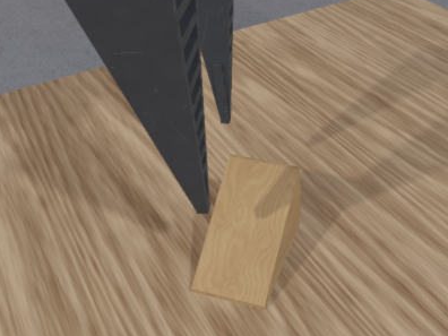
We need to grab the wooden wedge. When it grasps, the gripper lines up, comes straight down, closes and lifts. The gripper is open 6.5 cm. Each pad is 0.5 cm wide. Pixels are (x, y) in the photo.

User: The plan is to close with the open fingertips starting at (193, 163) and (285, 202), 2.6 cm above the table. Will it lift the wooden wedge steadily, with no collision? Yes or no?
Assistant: No
